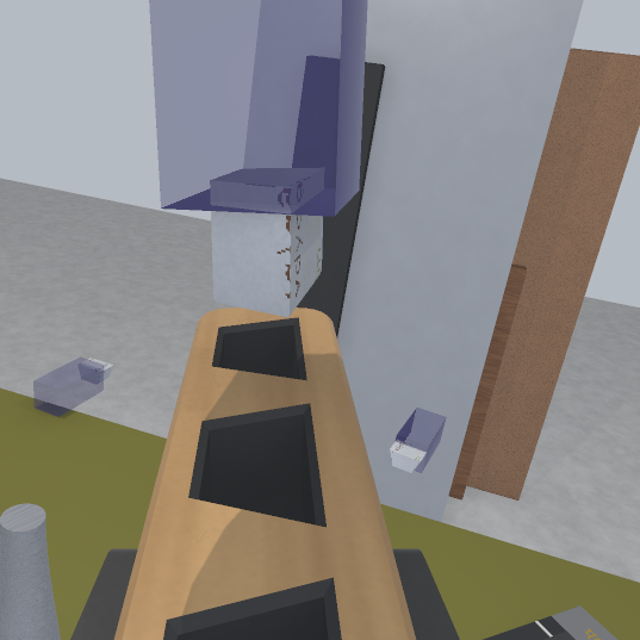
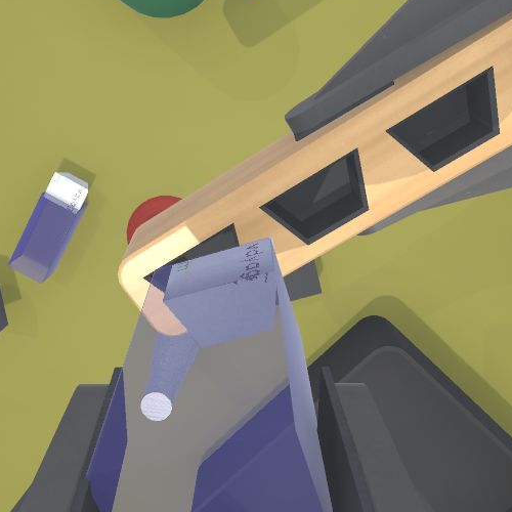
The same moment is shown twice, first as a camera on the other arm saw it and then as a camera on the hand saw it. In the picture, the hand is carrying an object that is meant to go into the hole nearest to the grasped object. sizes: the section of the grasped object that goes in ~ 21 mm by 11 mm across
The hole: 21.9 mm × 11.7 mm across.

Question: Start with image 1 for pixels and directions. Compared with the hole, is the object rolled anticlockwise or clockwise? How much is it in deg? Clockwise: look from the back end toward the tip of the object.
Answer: clockwise, 15.2°
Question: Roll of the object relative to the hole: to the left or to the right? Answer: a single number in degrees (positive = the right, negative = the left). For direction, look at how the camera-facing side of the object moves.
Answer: -15.2
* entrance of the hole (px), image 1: (258, 345)
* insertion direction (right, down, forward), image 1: [0.00, 0.93, 0.37]
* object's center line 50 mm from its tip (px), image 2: (222, 458)
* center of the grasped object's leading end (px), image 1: (268, 291)
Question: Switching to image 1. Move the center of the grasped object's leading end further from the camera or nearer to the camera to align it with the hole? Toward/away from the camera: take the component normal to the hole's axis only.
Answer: further
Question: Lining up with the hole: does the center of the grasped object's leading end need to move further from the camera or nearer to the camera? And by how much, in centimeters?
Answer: further, 0.78 cm
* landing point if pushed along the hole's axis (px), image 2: (229, 252)
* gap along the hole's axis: 1.14 cm
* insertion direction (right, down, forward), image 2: [0.00, -0.31, 0.95]
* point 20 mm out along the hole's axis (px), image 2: (200, 318)
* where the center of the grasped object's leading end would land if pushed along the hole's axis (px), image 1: (267, 366)
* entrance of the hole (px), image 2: (204, 274)
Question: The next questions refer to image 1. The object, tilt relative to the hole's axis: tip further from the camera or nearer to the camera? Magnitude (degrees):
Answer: nearer, 2.0°
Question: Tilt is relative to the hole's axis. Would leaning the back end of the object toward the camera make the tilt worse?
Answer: No
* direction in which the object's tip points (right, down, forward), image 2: [0.03, -0.33, 0.95]
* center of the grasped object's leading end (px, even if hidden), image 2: (230, 273)
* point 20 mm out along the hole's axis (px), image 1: (258, 217)
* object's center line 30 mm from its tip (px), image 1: (267, 55)
